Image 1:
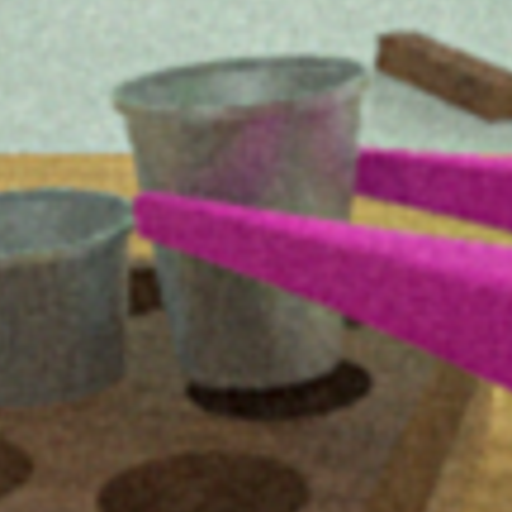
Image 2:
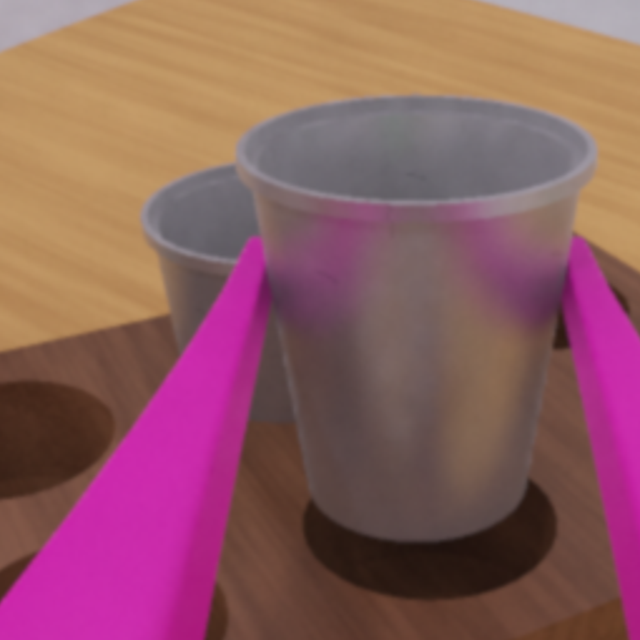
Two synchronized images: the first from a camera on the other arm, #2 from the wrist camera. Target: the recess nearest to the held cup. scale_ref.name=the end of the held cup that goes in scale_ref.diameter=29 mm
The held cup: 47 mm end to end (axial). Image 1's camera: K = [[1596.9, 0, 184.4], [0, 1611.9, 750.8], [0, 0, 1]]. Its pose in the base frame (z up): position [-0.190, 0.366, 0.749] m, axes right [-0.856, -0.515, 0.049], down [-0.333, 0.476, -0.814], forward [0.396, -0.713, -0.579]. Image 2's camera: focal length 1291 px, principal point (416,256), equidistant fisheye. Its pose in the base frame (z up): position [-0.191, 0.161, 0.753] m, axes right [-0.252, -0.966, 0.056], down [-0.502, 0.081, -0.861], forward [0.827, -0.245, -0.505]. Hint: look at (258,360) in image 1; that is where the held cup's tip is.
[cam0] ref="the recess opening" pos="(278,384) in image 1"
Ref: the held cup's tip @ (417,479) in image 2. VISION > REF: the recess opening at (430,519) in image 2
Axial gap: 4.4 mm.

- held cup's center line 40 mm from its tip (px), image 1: (243,124)
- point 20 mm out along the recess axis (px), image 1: (275,273)
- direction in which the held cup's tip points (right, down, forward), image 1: [0.09, 0.84, 0.53]
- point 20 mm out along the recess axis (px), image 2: (430,390)
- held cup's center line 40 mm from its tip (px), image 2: (416,197)
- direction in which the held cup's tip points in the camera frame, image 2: [0.00, 0.92, 0.38]
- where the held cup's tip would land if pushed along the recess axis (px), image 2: (417,506)
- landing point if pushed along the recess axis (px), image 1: (259,383)
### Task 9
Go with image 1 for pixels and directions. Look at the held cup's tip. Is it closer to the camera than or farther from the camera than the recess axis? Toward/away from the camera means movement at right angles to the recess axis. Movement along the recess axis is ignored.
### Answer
farther
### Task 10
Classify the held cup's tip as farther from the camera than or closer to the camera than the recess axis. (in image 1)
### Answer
farther
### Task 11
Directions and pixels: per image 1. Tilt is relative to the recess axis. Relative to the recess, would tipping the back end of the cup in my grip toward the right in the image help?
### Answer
Yes
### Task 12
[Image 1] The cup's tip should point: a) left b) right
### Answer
a
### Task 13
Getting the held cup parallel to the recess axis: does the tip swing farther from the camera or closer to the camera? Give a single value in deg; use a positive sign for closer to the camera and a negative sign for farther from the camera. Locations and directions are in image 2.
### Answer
-2
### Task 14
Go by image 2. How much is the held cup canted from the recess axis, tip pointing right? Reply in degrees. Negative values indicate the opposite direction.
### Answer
0
